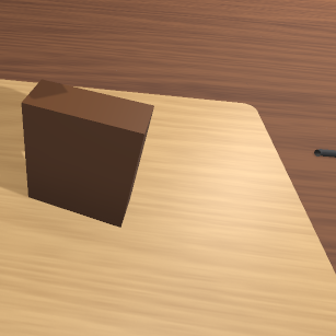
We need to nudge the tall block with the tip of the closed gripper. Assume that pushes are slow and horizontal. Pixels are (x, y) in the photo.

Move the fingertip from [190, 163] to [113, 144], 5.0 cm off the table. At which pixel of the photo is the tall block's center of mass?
[83, 157]

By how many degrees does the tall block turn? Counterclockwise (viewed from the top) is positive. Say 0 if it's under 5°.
0
